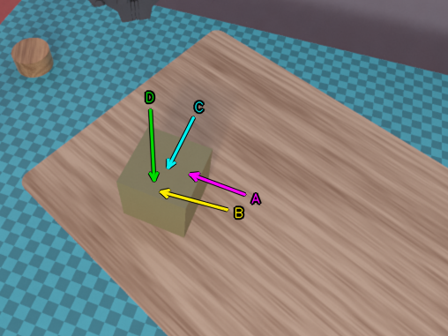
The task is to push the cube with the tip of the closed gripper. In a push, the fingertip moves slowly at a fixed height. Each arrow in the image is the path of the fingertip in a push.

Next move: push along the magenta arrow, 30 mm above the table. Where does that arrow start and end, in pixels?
From (244, 194) to (190, 174)

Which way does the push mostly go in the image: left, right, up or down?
left

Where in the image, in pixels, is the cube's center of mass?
(166, 182)

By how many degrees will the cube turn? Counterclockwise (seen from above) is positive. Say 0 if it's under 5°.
20
